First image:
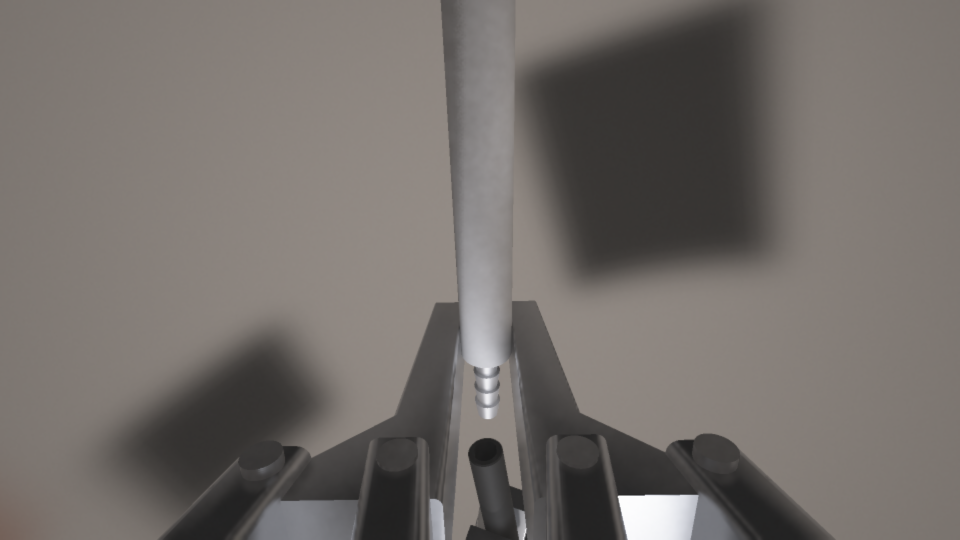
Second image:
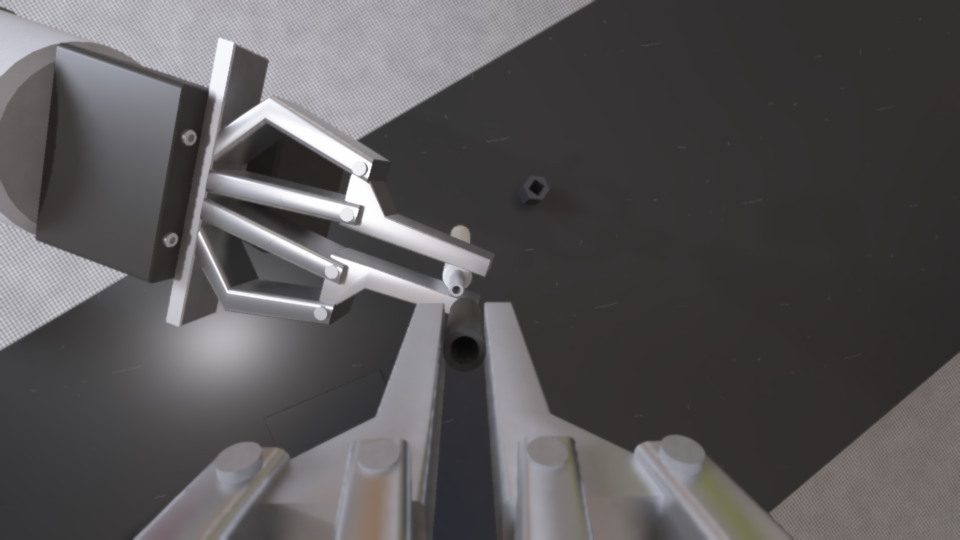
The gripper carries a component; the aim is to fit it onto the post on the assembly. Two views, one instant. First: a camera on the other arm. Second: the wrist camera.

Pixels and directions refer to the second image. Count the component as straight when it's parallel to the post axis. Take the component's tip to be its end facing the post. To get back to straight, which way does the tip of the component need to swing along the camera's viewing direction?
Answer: Toward the camera

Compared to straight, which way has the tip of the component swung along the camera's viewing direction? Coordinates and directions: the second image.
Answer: Away from the camera

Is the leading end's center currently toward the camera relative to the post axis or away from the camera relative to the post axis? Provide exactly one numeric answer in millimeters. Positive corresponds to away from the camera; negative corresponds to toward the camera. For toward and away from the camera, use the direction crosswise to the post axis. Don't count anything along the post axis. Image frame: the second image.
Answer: 1.6

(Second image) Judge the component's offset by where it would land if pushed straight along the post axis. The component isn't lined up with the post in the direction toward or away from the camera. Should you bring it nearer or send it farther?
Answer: Nearer
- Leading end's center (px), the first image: (485, 451)
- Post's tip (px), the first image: (487, 411)
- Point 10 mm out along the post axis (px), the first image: (488, 443)
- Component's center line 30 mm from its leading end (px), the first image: (501, 529)
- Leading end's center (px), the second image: (465, 312)
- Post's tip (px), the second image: (456, 290)
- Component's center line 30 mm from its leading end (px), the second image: (464, 341)
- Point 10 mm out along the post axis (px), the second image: (455, 299)
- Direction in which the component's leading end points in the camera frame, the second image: [-0.03, -0.10, 0.99]
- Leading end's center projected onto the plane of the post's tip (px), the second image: (465, 295)
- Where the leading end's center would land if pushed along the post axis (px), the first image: (483, 401)

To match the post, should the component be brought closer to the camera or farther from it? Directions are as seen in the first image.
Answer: Closer

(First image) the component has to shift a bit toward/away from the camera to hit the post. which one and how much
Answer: toward, 3.1 mm
